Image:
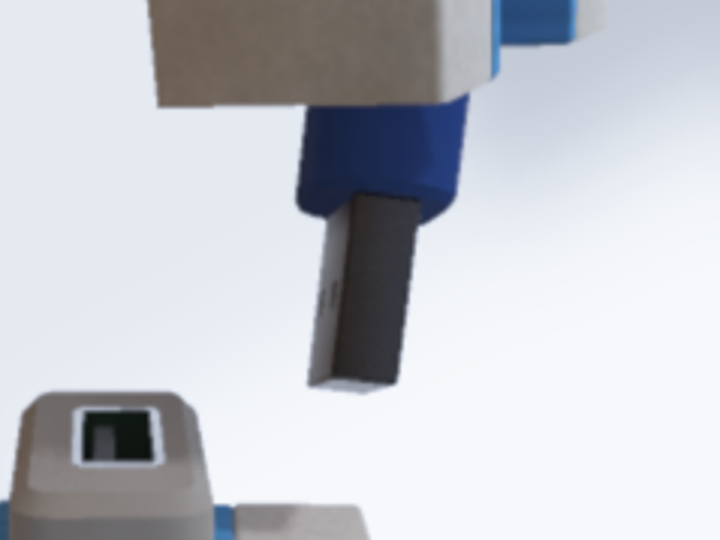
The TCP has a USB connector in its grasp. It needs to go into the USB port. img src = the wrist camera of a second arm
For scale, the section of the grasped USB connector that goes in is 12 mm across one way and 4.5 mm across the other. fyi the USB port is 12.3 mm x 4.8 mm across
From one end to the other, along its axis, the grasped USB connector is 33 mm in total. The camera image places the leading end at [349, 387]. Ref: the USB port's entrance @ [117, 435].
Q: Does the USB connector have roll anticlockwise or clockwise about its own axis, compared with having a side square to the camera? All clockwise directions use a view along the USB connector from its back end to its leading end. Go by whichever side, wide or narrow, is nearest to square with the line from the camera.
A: Anticlockwise
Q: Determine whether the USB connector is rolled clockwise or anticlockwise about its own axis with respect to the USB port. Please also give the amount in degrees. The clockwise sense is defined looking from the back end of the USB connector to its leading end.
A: 0°
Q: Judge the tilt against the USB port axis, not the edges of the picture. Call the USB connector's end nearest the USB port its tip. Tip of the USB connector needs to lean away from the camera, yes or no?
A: Yes
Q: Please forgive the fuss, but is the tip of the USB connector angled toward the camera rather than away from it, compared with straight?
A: Yes
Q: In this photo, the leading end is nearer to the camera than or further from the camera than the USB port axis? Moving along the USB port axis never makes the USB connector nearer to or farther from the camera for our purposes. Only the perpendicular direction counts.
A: Further
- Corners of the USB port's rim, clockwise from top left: [82, 410], [150, 410], [155, 463], [80, 464]
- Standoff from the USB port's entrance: 2.9 mm
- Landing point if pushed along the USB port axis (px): [347, 428]
